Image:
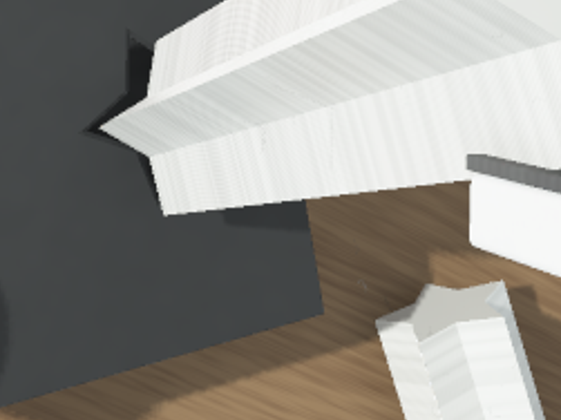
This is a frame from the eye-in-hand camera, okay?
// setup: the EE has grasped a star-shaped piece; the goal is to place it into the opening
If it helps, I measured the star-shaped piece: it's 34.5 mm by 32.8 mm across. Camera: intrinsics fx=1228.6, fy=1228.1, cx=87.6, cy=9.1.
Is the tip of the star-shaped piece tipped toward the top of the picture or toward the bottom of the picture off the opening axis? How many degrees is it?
11 deg down
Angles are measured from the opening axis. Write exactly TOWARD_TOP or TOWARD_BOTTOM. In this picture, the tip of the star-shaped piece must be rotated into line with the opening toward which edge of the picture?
TOWARD_TOP
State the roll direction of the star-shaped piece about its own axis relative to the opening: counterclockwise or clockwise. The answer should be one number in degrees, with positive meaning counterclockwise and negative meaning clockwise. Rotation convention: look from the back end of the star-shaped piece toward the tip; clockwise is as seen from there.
-12
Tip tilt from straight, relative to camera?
6° away from the camera.
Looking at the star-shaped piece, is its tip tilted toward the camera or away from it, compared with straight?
away
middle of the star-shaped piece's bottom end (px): [187, 126]
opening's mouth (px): [170, 112]
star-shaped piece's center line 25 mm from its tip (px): [230, 112]
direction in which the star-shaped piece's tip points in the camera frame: [-0.23, 0.19, 0.95]
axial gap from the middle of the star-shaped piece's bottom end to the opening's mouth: 13.1 mm
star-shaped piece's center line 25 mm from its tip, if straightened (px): [236, 142]
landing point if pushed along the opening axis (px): [164, 119]
